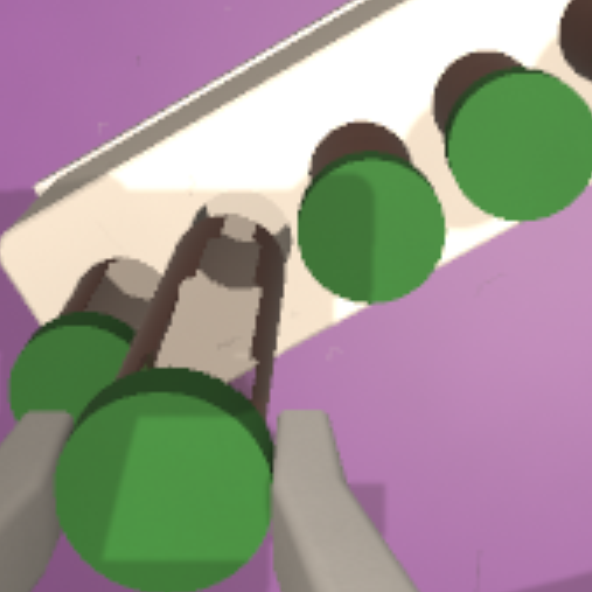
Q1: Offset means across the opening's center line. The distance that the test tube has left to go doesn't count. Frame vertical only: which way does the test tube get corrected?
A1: Toward the bottom
